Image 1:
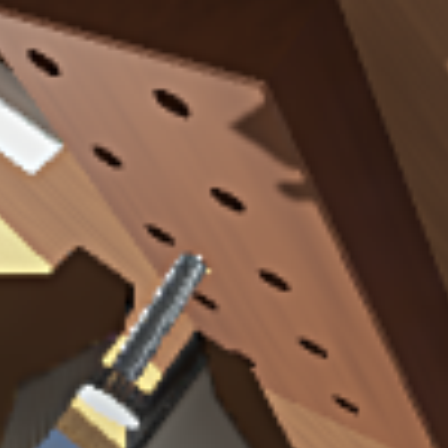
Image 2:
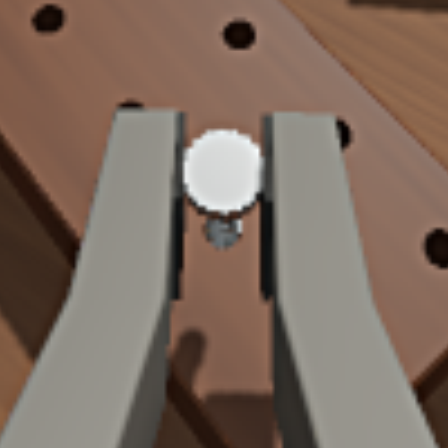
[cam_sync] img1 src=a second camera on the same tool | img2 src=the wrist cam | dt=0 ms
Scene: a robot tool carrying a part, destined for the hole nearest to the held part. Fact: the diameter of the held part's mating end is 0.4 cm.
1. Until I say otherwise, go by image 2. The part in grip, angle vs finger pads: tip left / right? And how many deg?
0 deg

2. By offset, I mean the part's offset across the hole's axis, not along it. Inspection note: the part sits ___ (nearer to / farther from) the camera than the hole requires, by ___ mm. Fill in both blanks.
Nearer to, 5.2 mm

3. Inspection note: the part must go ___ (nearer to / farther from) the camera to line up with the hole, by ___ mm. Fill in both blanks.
Farther from, 5.2 mm

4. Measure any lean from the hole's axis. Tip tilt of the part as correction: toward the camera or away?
As correction, the tip should be tilted 4° toward the camera.
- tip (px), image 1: (194,261)
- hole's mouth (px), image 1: (227,200)
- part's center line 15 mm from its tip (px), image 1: (132,360)
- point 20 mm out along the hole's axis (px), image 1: (146,326)
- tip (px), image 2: (223,234)
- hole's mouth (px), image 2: (223,228)
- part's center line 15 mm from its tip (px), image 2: (223,190)
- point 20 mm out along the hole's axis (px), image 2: (224,161)
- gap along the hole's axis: 10.9 mm
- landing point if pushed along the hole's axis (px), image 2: (222,268)
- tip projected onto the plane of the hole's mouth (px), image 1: (239,191)

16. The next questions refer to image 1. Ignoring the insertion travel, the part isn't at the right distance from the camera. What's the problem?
It's too close to the camera.

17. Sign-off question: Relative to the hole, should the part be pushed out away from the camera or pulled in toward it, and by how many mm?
Out away from the camera, 5.1 mm
